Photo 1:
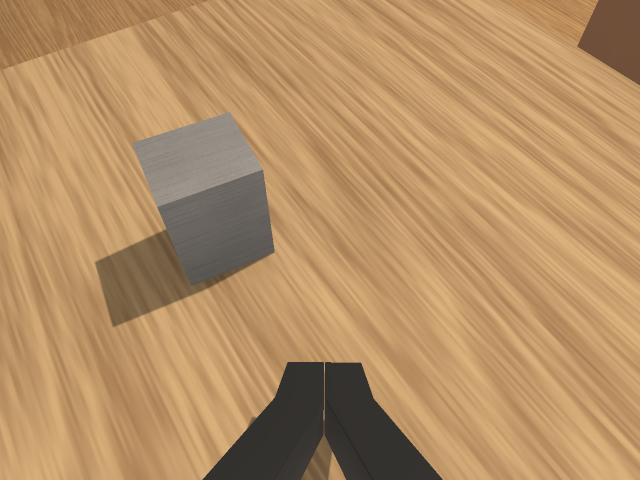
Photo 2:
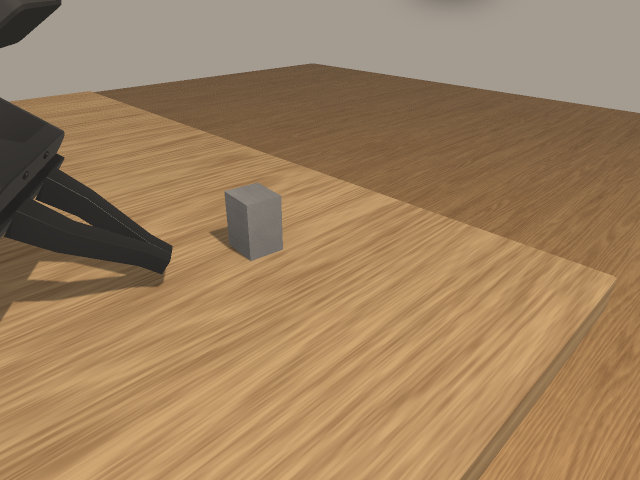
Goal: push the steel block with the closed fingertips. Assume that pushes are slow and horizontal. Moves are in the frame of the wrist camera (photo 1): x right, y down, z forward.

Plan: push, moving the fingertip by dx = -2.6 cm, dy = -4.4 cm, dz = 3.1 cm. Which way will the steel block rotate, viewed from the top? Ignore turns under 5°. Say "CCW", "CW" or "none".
CCW

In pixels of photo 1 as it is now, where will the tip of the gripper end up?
[247, 221]

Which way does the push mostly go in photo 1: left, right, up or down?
up

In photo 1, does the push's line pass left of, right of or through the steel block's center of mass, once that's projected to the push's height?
Right of it

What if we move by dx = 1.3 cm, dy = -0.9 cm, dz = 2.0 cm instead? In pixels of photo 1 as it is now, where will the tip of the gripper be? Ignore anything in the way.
[364, 332]
